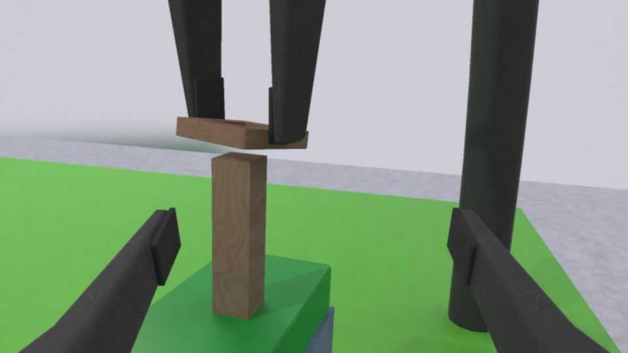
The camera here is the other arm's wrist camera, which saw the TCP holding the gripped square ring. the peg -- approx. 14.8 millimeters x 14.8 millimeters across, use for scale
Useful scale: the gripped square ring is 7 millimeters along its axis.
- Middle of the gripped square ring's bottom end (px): x=242, y=142
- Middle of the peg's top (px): x=240, y=156
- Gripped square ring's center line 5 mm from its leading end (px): x=244, y=128
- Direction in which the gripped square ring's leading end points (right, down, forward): [-0.12, 0.98, 0.15]
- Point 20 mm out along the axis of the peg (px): x=240, y=100
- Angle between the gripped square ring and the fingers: 10°
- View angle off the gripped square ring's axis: 84°
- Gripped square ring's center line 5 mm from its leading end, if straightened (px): x=243, y=128
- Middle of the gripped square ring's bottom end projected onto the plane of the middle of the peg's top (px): x=242, y=155
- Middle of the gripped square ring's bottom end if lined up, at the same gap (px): x=240, y=143
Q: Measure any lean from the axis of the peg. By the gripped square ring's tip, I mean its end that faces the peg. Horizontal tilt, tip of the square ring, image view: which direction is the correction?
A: Right
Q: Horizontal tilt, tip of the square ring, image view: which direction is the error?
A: Left
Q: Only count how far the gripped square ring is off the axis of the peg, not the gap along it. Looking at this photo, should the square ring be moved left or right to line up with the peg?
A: It should be moved left.
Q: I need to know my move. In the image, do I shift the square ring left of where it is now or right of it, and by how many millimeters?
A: Left of it, 1 mm
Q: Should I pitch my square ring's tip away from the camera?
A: Yes.
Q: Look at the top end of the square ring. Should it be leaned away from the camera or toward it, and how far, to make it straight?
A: Toward the camera, 4 degrees
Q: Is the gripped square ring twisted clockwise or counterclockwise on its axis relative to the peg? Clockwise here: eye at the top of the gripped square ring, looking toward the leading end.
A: Clockwise
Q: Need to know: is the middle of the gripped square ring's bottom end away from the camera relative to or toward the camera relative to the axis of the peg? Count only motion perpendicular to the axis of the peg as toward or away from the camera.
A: Away
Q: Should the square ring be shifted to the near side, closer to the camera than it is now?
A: Yes
